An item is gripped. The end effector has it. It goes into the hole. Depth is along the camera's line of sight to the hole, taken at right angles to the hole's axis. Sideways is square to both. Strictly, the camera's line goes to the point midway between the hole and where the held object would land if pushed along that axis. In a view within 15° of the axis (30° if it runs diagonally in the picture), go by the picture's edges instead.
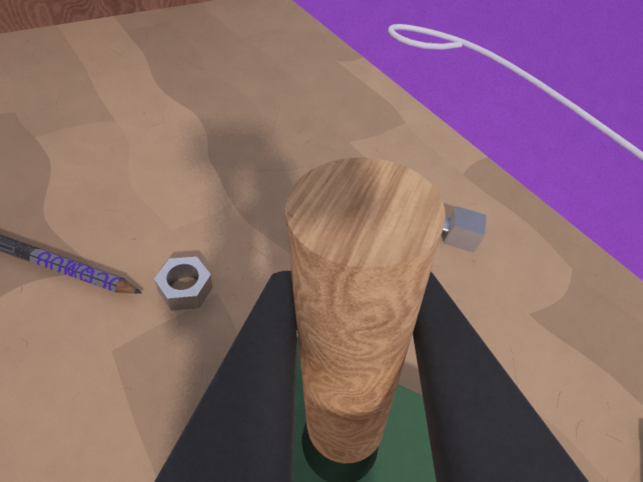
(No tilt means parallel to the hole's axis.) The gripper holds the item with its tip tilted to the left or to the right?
The tip is tilted to the right.
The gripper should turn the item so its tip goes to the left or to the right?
So the tip goes to the left.
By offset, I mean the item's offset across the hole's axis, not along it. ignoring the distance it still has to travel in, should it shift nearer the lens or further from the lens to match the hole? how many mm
further from the lens, 3.1 mm
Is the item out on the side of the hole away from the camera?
No
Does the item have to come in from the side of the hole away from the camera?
No
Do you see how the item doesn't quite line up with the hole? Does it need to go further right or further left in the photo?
It needs to go further right.
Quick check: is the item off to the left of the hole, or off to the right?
It's off to the left.
